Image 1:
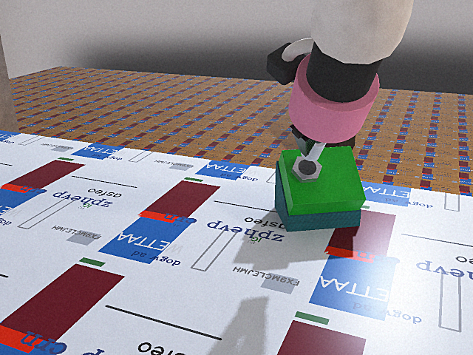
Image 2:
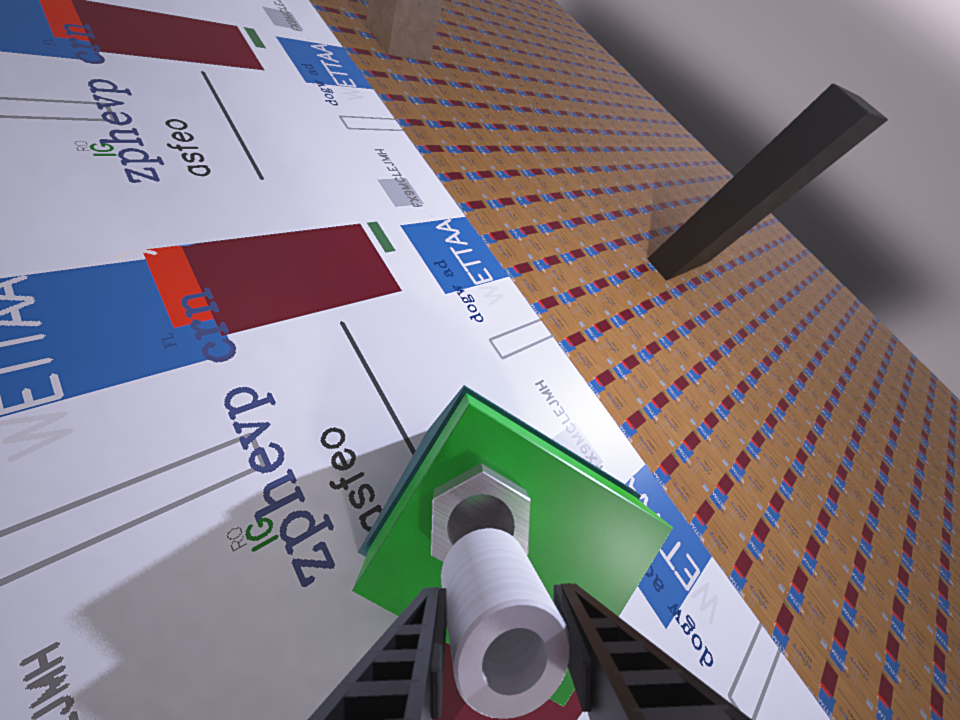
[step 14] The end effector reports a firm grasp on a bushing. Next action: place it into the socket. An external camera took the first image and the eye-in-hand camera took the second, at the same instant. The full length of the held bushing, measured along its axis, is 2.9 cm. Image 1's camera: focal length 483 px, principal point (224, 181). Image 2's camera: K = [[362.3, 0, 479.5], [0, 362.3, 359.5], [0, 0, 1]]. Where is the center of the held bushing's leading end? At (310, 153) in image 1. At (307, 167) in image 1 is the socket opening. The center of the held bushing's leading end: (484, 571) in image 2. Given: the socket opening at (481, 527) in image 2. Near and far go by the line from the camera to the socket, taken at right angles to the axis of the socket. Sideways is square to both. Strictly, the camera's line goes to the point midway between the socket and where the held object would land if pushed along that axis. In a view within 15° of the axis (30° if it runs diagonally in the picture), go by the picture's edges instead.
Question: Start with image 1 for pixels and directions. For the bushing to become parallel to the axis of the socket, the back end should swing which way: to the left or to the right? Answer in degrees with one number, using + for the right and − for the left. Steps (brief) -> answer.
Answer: Leading end at (310, 153)
10 mm back along its center line: (312, 148)
If it were straight, that would be at (311, 149)
The difference has a component of 0.5 px to the right
At about 0.83 px/mm, that's 0.5 / 0.83 = 0.6 mm
Its back end leans asin(0.6 / 10) = 3° that way, so its leading end points to the left
Answer: -3

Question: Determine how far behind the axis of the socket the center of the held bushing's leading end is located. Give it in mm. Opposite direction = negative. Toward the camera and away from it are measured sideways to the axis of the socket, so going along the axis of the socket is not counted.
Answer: 0.1

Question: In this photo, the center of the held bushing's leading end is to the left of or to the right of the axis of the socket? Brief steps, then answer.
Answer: Leading end at (310, 153), socket at (307, 167)
Gap along the axis ≈ 29.8 mm
Pushed straight in, it lands at (305, 166)
Its miss has a component of 2.4 px to the left
Scale that way ≈ 0.78 px/mm
Offset = 2.4 / 0.78 = 3.1 mm
Answer: Left

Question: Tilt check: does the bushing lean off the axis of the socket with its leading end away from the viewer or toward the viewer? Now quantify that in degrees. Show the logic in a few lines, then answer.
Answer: If it were straight, the bushing would be seen about 36° from end-on
It's seen about 42° from end-on
Its back end leans 42 - 36 = 6° away from the viewer, so its leading end points toward the viewer
Answer: Toward, 6°

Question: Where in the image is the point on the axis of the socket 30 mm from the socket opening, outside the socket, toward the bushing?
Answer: (312, 154)

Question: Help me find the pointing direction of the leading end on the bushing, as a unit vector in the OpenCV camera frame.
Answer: [-0.15, 0.55, 0.82]

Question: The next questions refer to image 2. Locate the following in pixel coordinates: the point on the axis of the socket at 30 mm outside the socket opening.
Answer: (490, 581)

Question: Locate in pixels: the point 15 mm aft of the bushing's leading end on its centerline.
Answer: (498, 610)

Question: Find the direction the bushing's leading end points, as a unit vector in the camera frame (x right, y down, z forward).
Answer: [-0.19, -0.03, 0.98]

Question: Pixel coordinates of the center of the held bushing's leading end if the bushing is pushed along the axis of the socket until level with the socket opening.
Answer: (477, 520)
